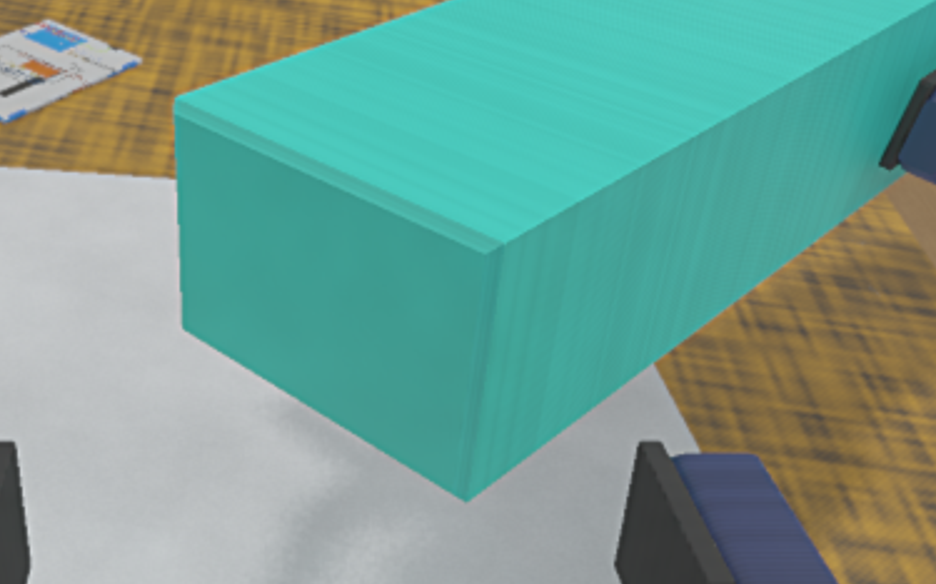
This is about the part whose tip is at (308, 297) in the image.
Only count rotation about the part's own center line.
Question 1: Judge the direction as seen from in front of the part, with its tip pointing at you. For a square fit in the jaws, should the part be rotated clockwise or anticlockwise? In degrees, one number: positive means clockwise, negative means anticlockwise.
7
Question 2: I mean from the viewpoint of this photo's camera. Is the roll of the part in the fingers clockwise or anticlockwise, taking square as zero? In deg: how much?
7 degrees anticlockwise
